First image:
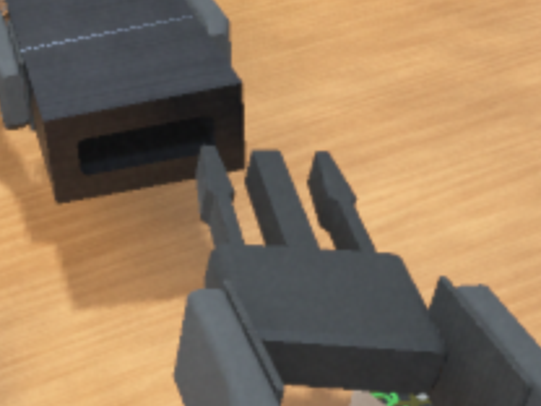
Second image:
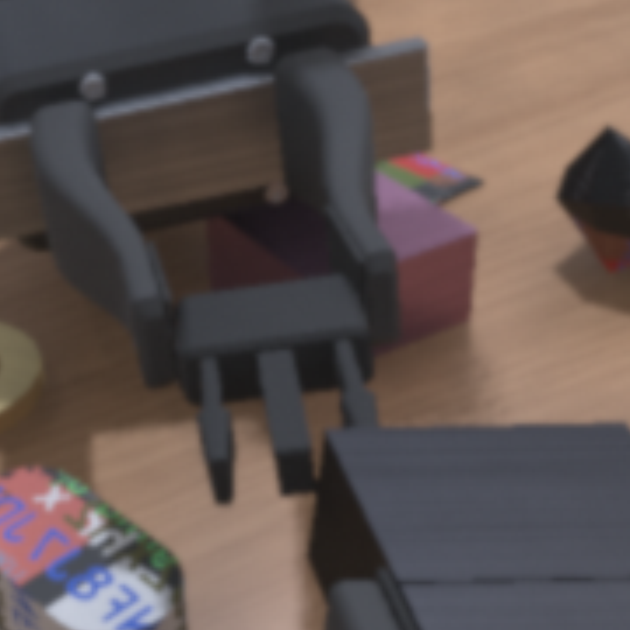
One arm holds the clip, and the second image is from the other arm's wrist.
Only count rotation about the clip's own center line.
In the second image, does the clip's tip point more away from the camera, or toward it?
Toward
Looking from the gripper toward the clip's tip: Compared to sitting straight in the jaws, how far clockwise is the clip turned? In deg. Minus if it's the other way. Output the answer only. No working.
0
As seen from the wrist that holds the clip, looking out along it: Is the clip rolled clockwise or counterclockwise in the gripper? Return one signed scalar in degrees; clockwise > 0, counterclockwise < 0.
0
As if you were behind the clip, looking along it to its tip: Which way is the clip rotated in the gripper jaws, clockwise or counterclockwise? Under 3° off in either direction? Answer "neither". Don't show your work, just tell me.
neither
